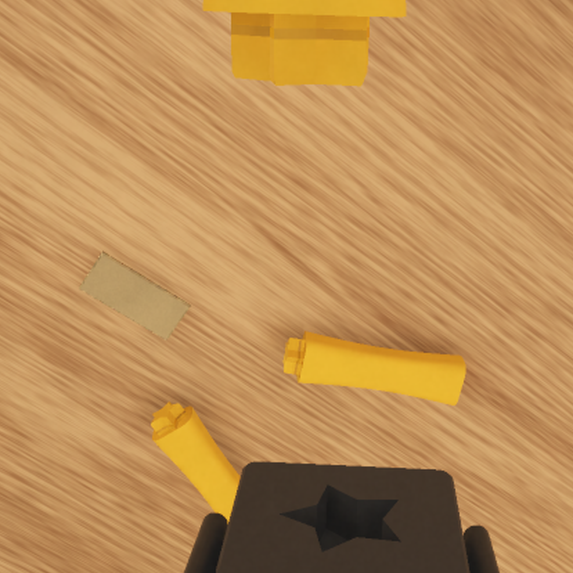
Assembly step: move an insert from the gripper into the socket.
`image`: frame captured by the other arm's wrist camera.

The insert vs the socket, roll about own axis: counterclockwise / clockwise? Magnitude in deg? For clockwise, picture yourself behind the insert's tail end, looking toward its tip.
Clockwise, 2°

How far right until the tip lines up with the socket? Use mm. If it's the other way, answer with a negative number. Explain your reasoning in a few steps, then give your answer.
Tip at (305, 80), socket at (345, 517)
Gap along the axis ≈ 44.3 mm
Pushed straight in, it lands at (296, 513)
Its miss has a component of 49.1 px left
Scale that way ≈ 9.46 px/mm
Offset = 49.1 / 9.46 = 5.2 mm
=> 5.2

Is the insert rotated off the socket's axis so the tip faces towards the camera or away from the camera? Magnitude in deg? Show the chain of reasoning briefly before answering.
If it were straight, the insert would be seen about 85° from end-on
It's seen about 85° from end-on
Its tail end leans 85 - 85 = 0°
=> 0°

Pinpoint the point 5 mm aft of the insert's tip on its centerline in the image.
(306, 21)

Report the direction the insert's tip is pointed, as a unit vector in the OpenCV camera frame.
[-0.03, 0.94, 0.35]

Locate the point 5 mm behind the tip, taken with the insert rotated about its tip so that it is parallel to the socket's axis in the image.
(306, 21)
